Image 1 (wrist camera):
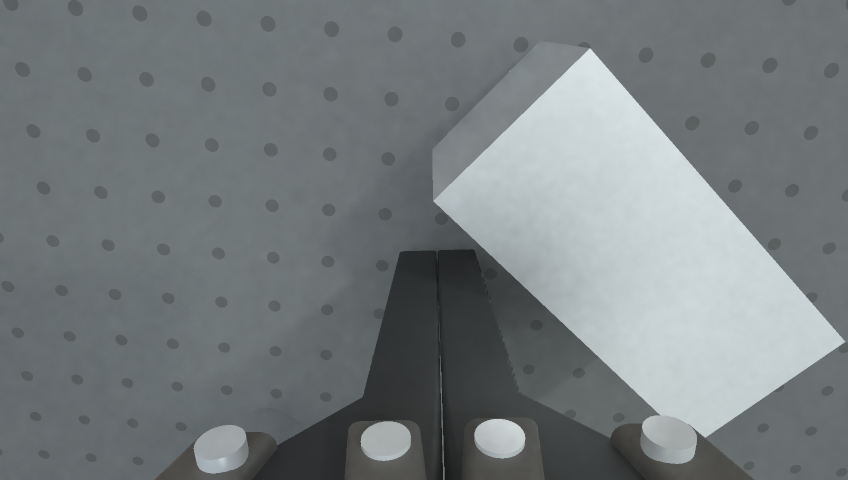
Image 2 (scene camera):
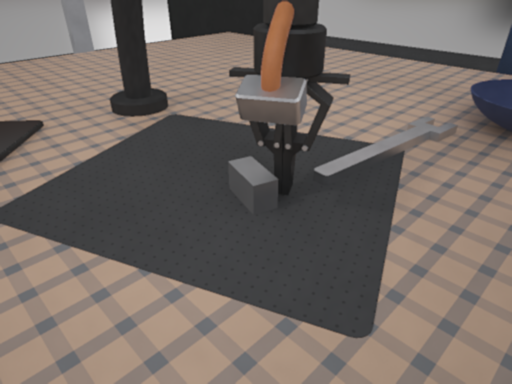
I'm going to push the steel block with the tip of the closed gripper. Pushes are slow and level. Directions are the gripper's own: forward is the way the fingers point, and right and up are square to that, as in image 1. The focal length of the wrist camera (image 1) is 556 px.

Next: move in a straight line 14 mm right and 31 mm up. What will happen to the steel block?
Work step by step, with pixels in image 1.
The push goes from (438, 304) to (515, 136).
In image 1, it goes mostly up.
The center of mass is at (612, 233). Projected to the push's height, it's at (593, 211).
The push's line passes left of the center of mass.
Pushing up, left of the center of mass, turns it clockwise.
Answer: It slides, and turns clockwise by about 40° (seen from above).
